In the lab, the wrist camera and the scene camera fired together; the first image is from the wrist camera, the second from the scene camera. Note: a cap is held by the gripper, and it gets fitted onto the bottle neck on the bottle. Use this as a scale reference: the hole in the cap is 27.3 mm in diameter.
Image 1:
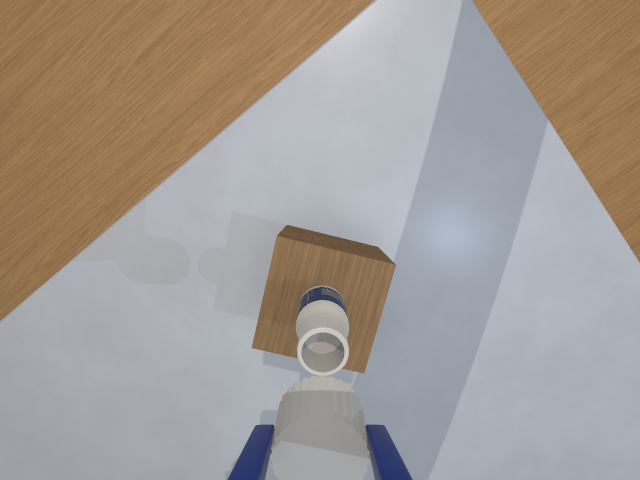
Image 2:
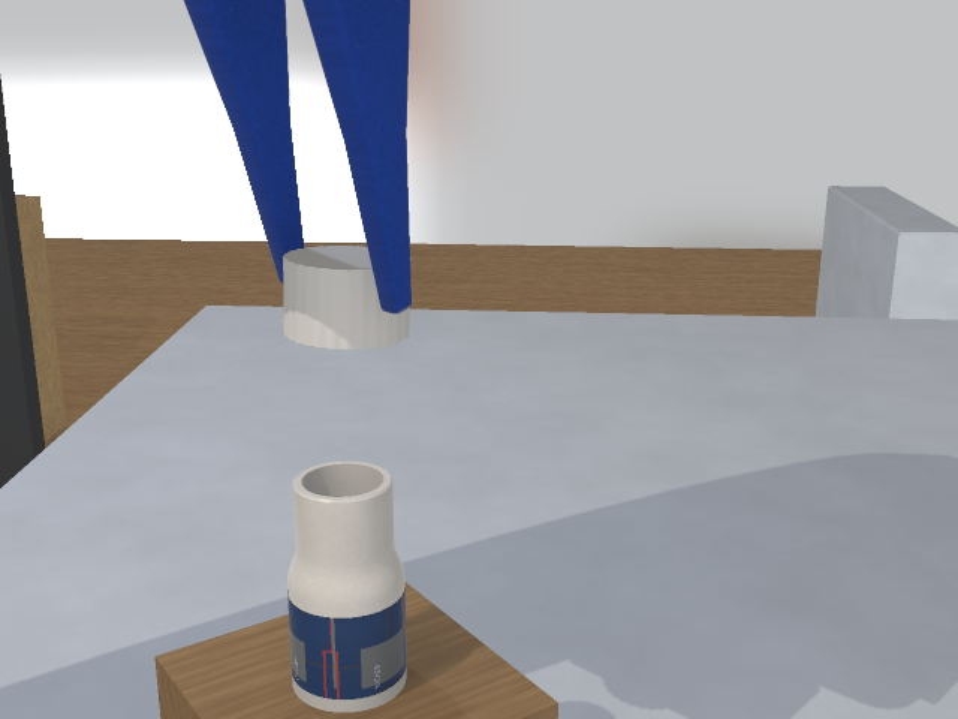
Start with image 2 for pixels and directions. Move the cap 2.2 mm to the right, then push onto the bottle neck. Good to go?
No. That move goes the wrong way. Tilt the cap's back end 2 degrees to the left, pivoting on its leading end. Shift the cap 2.2 mm to the left. Then push it straight on.
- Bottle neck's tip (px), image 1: (322, 352)
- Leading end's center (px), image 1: (320, 412)
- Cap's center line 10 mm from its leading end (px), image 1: (320, 434)
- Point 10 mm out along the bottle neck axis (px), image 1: (323, 363)
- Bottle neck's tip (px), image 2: (342, 479)
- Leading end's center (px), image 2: (346, 332)
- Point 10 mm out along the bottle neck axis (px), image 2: (341, 444)
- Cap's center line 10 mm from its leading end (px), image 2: (347, 294)
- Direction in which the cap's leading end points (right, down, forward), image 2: [-0.04, 0.96, 0.28]
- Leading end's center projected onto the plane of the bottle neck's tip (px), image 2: (351, 479)
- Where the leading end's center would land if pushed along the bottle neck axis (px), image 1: (320, 355)

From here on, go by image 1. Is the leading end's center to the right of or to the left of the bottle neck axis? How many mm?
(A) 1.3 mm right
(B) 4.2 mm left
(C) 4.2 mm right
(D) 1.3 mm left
D

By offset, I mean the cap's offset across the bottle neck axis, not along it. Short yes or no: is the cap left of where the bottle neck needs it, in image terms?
Yes

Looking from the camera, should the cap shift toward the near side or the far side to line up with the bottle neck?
Near side
